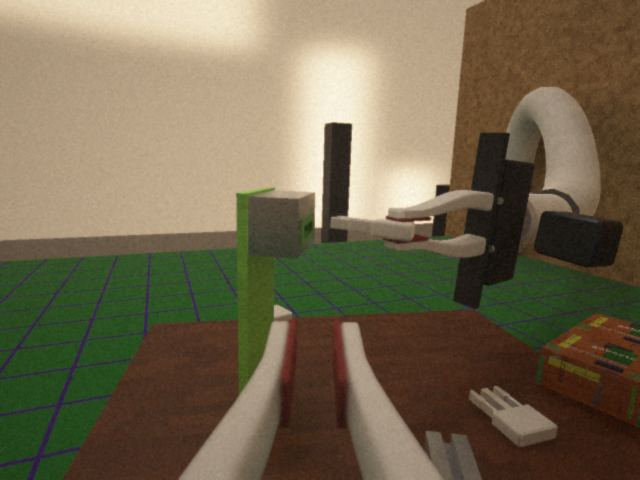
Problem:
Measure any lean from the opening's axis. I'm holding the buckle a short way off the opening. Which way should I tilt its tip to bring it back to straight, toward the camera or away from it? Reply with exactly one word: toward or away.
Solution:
toward
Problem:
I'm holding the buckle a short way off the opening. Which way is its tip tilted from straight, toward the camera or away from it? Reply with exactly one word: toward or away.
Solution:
away
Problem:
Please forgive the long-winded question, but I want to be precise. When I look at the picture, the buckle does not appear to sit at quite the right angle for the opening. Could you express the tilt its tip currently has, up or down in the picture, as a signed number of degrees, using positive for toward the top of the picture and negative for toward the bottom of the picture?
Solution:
+4°
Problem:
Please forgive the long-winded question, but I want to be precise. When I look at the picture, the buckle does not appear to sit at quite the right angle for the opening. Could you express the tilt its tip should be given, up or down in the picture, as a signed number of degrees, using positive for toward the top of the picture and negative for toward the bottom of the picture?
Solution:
-4°
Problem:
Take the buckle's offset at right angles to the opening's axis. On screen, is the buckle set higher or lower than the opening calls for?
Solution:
higher
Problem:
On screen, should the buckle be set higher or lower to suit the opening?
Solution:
lower
